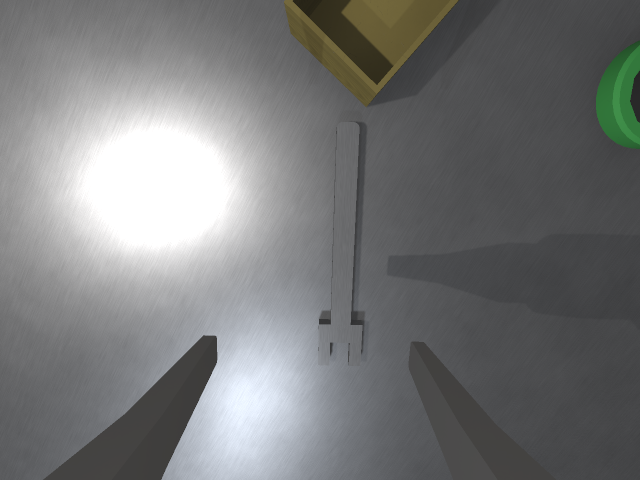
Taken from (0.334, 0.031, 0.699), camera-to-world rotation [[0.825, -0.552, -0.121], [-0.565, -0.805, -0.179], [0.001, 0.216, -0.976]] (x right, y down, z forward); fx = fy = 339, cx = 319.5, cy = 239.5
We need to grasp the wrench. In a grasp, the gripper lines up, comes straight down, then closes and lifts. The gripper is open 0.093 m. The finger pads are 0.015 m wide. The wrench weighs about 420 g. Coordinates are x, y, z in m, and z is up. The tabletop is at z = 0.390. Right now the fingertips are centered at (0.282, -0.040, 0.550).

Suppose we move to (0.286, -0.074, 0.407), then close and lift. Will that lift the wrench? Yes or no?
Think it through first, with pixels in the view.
Open fingertips: (290, 291) and (392, 294)
Their height above the table: 0.017 m
Way in: clear.
Between the pads: nothing. They close 0.006 m short of it.
Answer: No

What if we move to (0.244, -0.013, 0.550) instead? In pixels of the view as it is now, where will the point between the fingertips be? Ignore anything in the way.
(216, 348)

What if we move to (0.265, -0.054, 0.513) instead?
(305, 348)

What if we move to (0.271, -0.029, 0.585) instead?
(272, 393)

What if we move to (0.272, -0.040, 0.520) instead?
(299, 331)

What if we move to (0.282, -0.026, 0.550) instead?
(297, 329)

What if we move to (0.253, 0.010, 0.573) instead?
(182, 324)

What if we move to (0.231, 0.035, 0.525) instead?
(156, 269)

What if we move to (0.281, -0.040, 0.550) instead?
(312, 351)
